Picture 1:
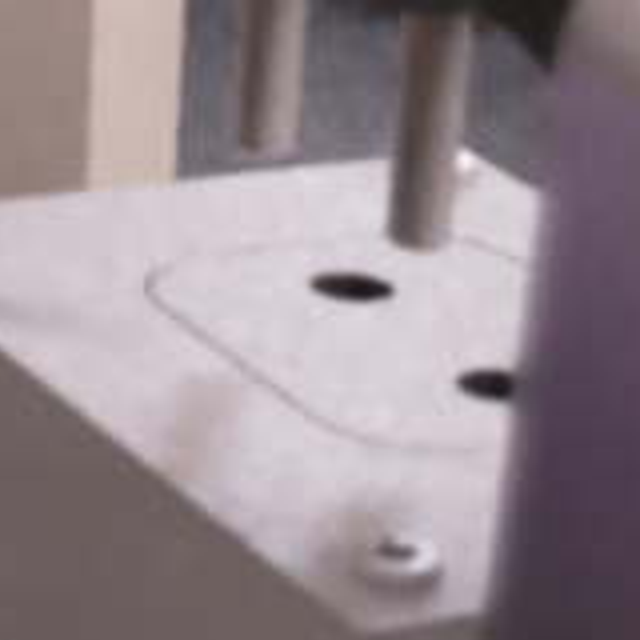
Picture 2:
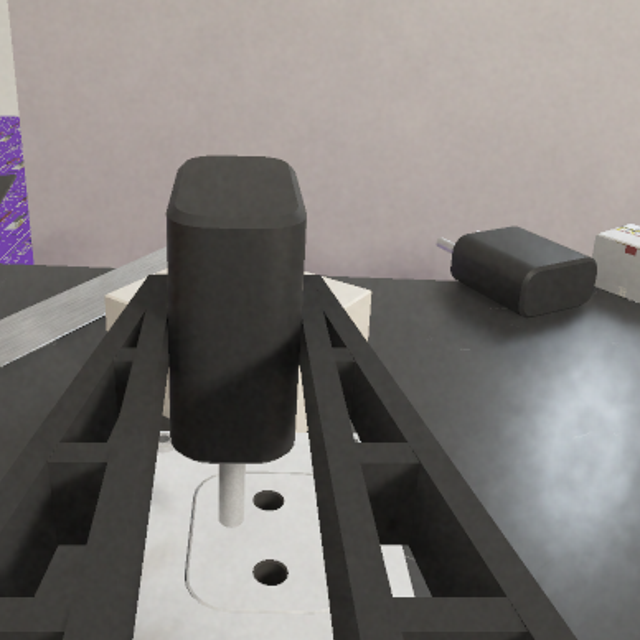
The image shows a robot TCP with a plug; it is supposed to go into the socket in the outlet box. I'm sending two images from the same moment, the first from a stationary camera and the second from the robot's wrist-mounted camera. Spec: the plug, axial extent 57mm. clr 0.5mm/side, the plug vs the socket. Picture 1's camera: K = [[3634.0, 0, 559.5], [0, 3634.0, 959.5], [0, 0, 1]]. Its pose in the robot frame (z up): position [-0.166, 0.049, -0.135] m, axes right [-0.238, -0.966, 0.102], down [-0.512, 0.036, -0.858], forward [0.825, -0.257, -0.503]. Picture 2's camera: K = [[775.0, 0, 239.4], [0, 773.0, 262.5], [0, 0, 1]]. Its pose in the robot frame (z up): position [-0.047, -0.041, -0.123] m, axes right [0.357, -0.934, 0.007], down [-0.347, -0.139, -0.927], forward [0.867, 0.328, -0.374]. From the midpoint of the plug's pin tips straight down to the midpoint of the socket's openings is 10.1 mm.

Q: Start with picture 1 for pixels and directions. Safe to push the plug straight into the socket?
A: Not yet. Shift the plug 6 mm to the right and 3 mm away from the viewer. Then slide it straight in.
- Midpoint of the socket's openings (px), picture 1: (424, 335)
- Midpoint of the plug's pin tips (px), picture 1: (337, 196)
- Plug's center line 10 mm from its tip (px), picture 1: (349, 46)
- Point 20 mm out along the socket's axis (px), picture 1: (449, 44)
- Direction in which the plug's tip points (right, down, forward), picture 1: [-0.11, 0.86, 0.50]
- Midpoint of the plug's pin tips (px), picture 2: (231, 485)
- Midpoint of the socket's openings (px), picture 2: (269, 534)
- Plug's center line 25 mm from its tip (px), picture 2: (233, 364)
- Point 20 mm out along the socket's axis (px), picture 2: (271, 443)
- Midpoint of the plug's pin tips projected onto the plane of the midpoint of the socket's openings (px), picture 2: (231, 529)
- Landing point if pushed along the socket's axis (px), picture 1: (326, 342)

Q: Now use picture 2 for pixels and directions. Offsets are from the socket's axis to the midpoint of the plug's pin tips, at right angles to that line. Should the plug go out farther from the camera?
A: No

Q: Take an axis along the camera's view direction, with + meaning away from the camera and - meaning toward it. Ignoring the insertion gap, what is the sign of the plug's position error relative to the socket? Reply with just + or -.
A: +
